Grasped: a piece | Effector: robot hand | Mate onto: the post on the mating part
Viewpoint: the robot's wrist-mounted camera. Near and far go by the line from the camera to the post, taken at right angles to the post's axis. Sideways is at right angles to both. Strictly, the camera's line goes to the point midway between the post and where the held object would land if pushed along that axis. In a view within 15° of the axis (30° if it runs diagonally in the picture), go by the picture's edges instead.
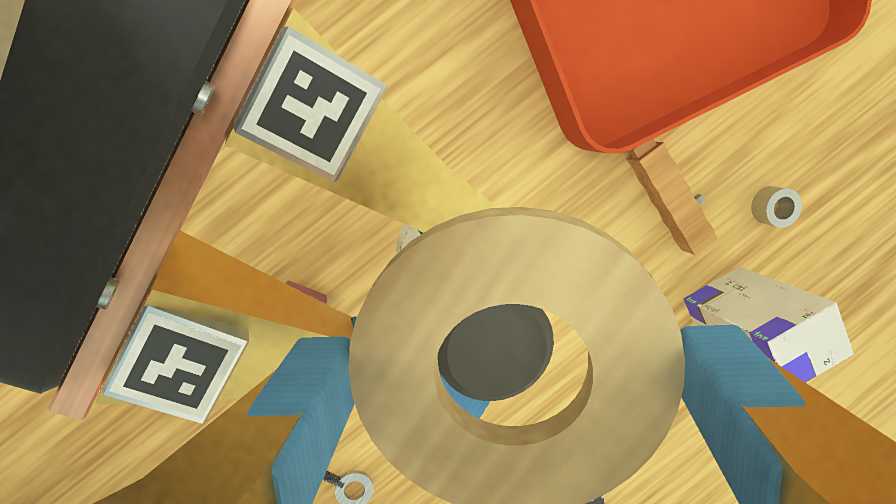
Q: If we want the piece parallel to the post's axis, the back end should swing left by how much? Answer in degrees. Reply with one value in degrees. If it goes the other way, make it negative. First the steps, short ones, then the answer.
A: Leading end at (512, 360)
10 mm back along its center line: (513, 393)
If it were straight, that would be at (528, 391)
The difference has a component of 14.0 px left
At about 6.97 px/mm, that's 14.0 / 6.97 = 2.0 mm
Its back end leans asin(2.0 / 10) = 12° that way, so its leading end points right
So: -12
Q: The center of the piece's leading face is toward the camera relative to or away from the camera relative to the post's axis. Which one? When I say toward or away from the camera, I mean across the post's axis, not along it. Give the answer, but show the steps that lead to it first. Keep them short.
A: Leading end at (512, 360), post at (497, 351)
Gap along the axis ≈ 17.7 mm
Pushed straight on, it lands at (489, 318)
Its miss has a component of 33.2 px toward the camera
Scale that way ≈ 4.8 px/mm
Offset = 33.2 / 4.8 = 6.9 mm
So: Toward
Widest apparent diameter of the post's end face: 101 px
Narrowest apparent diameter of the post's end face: 90 px
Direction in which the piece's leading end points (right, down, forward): [0.08, -0.30, 0.95]
